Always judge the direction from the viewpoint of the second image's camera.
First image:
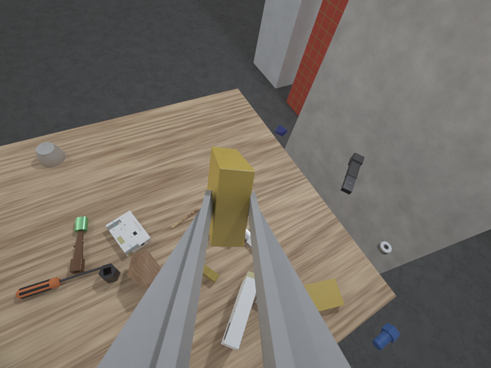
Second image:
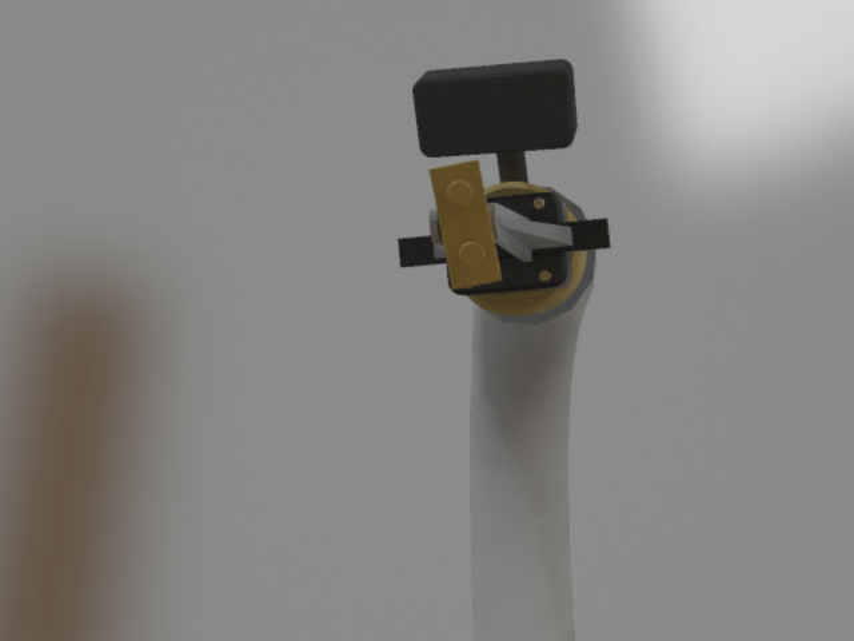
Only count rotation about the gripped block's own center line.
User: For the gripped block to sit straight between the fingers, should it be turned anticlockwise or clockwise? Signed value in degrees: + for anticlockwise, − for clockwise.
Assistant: -6

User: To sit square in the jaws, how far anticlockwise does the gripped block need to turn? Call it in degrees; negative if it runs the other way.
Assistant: -6
